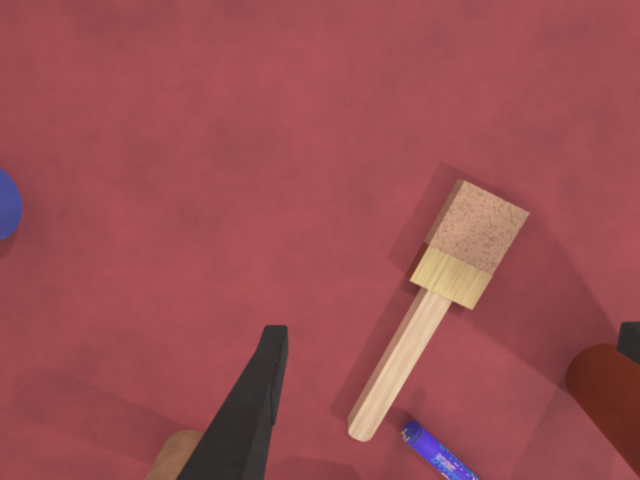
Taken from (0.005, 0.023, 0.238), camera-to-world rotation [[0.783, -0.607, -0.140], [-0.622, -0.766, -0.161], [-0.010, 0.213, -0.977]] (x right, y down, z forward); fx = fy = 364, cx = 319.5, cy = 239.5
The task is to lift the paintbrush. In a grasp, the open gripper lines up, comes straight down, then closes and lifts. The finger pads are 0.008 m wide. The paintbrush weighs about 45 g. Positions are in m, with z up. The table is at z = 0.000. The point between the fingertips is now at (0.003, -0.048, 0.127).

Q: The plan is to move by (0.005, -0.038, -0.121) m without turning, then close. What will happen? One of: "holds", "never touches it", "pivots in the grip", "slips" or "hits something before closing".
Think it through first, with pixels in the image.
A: Open fingertips: (348, 289) and (510, 288)
Their height above the table: 0.007 m
Way in: clear.
The fingers overlap it by 0.006 m from their tips.
Width at the pads: 0.042 m
Once gripped, the pads press on it about 20° from head-on.
Weight: about 45 g
Center of mass: (434, 297), 0.011 m horizontally from the middle of where it's gripped
The pads can hold that.
Answer: holds

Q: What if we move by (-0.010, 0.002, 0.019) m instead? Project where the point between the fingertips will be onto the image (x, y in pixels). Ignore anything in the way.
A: (442, 385)

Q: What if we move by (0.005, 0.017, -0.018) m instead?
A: (421, 275)
